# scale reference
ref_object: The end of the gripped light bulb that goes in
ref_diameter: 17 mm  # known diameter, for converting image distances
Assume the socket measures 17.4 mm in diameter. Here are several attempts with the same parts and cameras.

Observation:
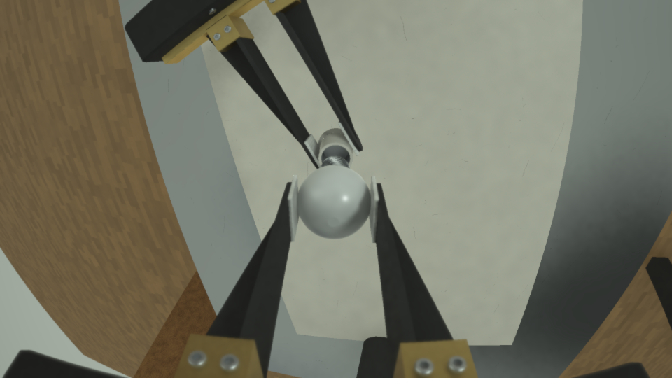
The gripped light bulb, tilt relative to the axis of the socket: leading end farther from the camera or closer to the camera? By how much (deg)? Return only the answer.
0°

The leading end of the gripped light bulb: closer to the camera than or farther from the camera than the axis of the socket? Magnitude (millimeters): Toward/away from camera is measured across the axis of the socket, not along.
0.0 mm

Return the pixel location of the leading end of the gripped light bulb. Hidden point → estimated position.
(335, 168)

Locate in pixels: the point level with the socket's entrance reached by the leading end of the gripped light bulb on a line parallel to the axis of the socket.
(335, 158)

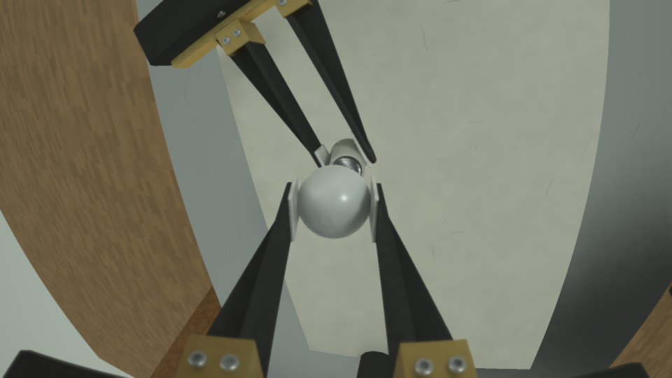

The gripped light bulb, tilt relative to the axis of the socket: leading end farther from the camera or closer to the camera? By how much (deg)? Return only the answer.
Closer, 1°

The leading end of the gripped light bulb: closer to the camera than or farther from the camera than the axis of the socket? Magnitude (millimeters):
Closer, 0.2 mm

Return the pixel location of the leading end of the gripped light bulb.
(346, 170)

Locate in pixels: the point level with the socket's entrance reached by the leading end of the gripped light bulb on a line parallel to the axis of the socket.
(346, 170)

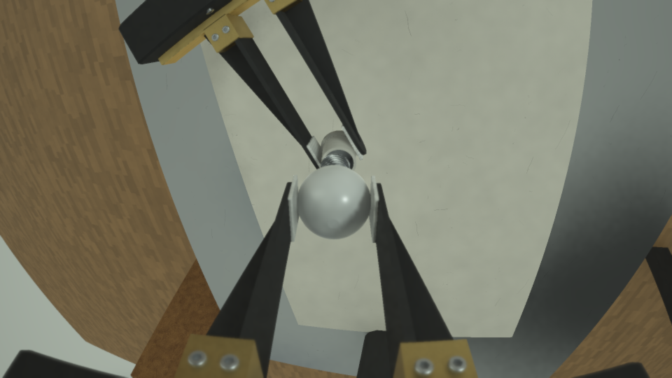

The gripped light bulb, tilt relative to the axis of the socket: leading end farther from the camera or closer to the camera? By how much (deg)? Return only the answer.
0°

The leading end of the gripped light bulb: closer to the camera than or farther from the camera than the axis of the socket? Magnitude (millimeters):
Closer, 2.3 mm

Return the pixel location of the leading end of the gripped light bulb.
(335, 166)

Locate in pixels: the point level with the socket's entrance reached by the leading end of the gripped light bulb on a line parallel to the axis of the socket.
(335, 159)
